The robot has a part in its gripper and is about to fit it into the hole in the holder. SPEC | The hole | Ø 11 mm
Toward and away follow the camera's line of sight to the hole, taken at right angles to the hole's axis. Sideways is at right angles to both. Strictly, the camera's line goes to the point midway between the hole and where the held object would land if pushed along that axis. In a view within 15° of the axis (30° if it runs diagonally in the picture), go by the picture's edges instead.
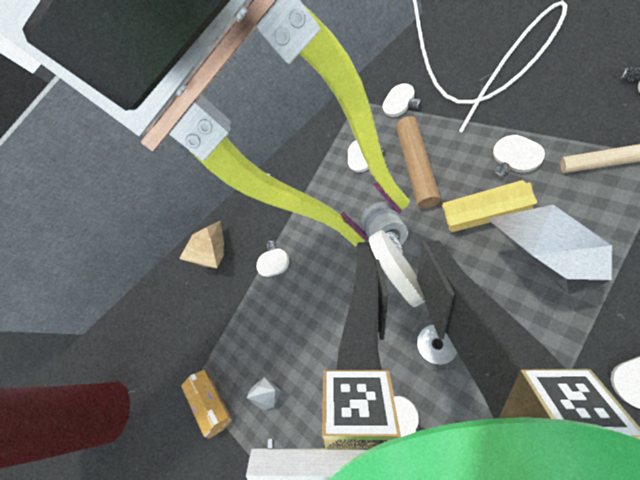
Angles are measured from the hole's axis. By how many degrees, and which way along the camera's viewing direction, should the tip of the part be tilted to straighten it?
9° toward the camera

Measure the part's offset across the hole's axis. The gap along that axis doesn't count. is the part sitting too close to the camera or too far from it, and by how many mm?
too close to the camera, 3.0 mm

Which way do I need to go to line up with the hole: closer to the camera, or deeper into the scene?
Deeper into the scene.

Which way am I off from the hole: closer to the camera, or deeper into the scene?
Closer to the camera.

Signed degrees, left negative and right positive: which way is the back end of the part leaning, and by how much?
-8°

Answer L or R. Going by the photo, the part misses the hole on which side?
L

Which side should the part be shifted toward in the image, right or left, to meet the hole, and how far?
Right, 1.9 mm

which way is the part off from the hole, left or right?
left
